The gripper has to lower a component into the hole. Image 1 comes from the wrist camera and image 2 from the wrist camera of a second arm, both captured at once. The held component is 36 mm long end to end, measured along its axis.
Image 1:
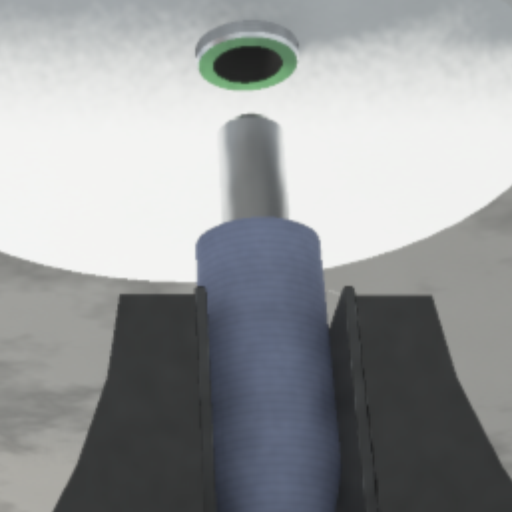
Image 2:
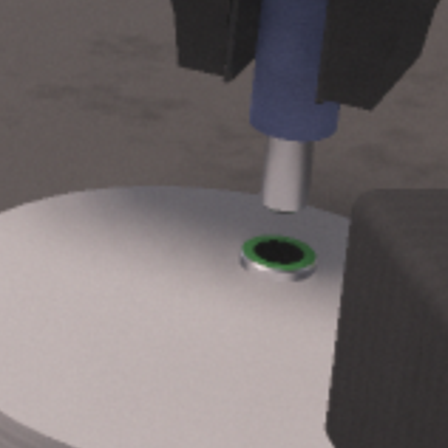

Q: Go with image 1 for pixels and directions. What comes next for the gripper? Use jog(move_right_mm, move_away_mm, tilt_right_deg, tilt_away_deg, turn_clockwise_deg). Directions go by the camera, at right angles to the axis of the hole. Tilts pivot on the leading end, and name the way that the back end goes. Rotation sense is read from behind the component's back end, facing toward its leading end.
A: jog(0.2, 0.1, 0, 0, 0)

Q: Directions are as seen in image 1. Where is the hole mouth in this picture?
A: (247, 64)

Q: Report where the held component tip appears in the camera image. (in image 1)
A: (249, 125)

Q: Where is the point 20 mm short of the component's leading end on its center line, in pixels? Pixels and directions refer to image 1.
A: (264, 353)

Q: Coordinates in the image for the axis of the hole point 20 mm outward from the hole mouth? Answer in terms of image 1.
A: (262, 279)

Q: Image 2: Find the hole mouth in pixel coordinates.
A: (278, 252)

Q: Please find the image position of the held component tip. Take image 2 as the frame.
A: (282, 206)

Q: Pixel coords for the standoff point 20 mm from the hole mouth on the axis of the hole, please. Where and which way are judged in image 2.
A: (296, 101)

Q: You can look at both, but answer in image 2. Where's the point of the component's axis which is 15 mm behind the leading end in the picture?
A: (296, 91)

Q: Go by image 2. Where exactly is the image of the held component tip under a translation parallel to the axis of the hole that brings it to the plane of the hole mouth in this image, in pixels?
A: (277, 251)

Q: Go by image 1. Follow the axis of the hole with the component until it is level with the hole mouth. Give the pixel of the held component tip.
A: (245, 63)

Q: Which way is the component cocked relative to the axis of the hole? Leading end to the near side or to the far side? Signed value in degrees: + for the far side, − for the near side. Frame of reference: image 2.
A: 0

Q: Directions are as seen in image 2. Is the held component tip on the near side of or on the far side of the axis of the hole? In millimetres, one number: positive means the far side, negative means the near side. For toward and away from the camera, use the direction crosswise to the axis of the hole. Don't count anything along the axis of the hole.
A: +0.2
